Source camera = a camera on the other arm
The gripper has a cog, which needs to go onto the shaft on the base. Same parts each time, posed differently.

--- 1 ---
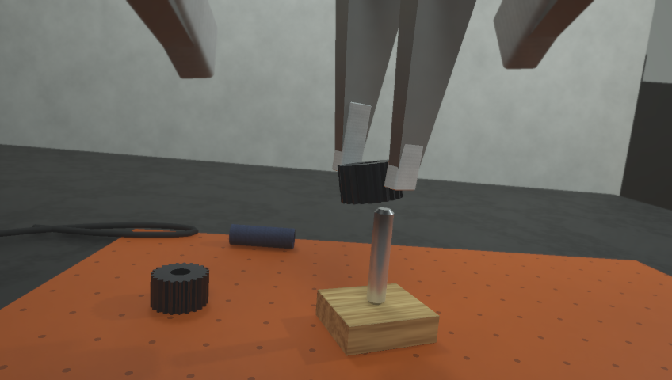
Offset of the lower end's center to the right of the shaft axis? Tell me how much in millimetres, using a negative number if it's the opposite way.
-7.1
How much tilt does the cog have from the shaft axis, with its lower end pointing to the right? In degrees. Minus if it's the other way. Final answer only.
+10.6
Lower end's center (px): [372, 199]
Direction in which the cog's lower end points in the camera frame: [0.10, 0.99, 0.10]

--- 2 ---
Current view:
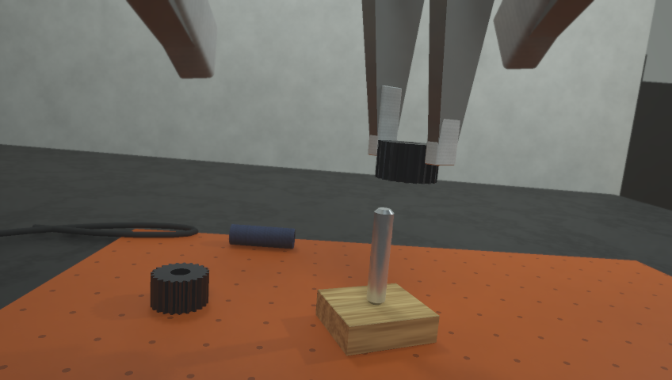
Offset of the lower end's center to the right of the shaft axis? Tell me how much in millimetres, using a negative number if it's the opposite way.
+9.5
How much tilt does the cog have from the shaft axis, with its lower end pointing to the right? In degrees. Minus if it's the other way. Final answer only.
0.0
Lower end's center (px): [405, 179]
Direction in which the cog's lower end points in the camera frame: [-0.08, 0.98, 0.16]

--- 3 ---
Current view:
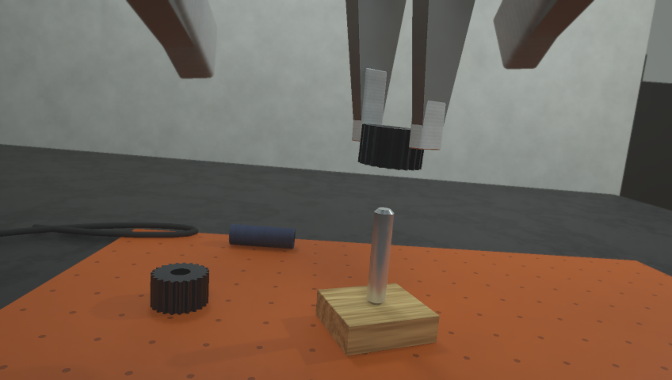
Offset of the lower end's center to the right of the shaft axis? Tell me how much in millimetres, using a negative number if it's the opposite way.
+0.3
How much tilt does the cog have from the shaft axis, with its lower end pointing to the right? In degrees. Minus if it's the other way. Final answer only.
-1.7
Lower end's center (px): [389, 164]
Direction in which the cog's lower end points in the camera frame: [-0.10, 0.98, 0.19]

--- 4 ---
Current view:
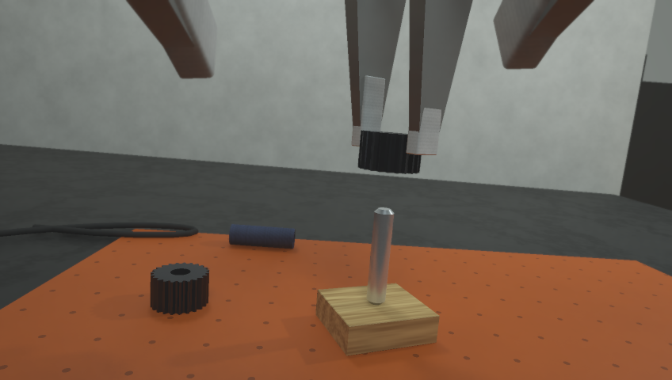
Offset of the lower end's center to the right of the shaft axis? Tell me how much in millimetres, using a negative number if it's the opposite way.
0.0
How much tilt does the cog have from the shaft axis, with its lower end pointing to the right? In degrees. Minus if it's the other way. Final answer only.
0.0
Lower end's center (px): [388, 169]
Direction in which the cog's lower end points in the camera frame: [-0.08, 0.98, 0.16]

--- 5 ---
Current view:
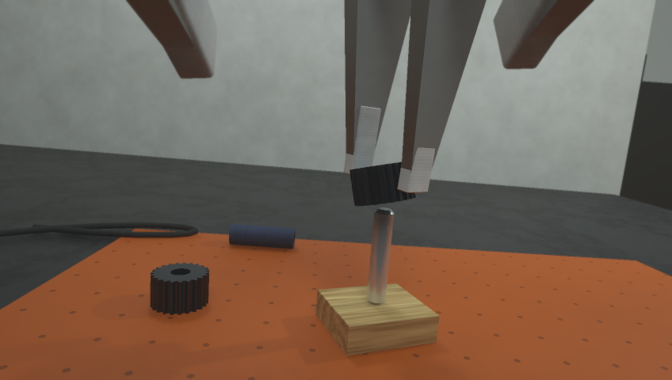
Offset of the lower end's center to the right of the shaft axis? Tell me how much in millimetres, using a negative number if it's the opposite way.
-0.2
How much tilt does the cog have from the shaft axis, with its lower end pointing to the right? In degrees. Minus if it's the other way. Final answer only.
+13.6
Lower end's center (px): [385, 201]
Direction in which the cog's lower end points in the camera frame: [0.15, 0.99, 0.03]

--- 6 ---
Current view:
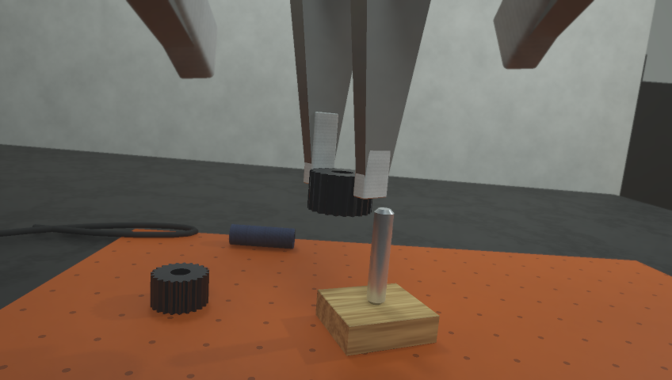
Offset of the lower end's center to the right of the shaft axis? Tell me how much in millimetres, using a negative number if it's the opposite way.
-23.4
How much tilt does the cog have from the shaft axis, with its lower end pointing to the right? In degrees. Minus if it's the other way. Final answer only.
0.0
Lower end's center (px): [339, 209]
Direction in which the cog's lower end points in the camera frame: [-0.08, 0.98, 0.16]

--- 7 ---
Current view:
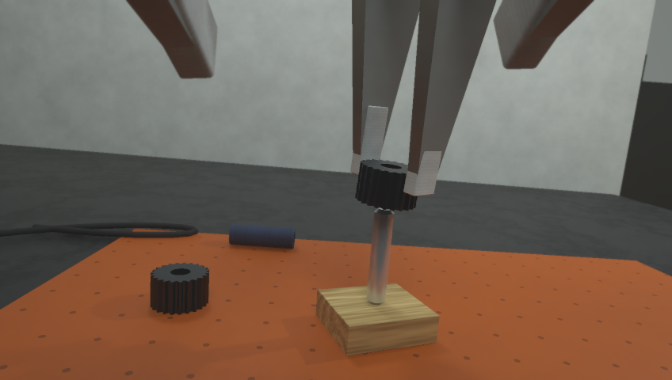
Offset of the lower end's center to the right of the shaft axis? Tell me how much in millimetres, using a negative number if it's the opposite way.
0.0
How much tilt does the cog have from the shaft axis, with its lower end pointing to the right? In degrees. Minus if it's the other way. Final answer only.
-3.9
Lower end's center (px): [385, 201]
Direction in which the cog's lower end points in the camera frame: [-0.13, 0.96, 0.25]

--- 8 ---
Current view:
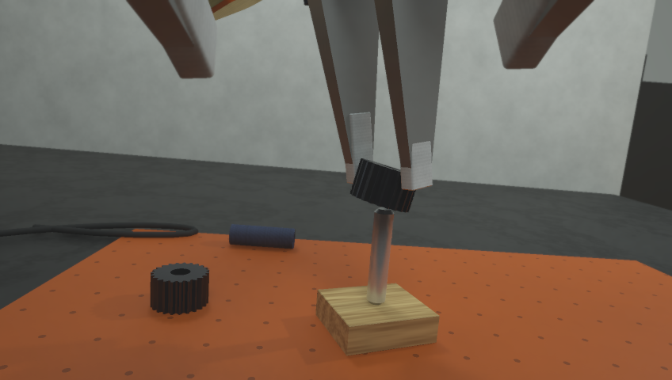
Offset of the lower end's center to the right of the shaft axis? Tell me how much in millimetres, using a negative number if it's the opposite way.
-3.2
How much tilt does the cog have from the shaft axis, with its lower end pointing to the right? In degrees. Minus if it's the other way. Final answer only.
-12.5
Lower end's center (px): [379, 202]
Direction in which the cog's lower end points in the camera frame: [-0.30, 0.95, 0.12]
